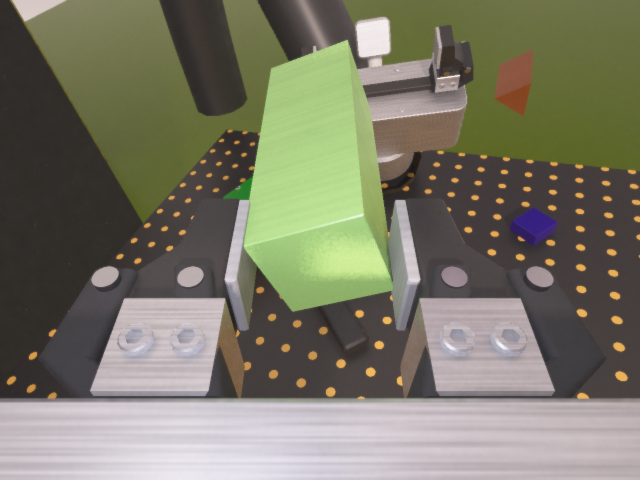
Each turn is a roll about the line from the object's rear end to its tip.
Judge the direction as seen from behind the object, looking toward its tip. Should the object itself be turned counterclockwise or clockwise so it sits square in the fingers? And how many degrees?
20.5° clockwise
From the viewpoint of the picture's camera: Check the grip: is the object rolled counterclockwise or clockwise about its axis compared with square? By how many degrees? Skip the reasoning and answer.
20.5° counterclockwise
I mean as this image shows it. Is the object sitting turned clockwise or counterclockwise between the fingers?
counterclockwise
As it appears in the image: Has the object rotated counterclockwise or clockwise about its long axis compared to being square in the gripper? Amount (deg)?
20.5° counterclockwise
